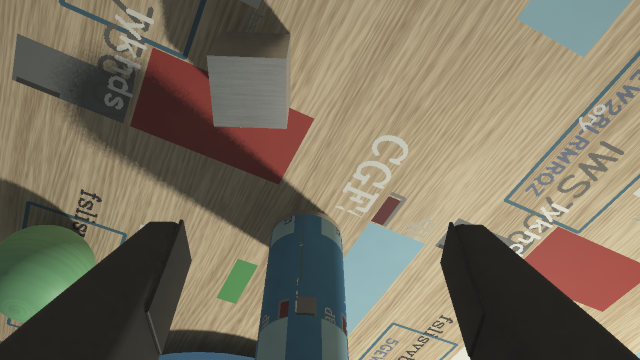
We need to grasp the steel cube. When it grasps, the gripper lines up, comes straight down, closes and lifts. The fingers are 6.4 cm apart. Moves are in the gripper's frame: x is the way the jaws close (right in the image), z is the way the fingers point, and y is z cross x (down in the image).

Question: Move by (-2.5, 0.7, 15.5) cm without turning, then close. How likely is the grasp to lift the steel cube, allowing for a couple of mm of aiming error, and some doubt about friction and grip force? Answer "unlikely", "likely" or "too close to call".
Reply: likely
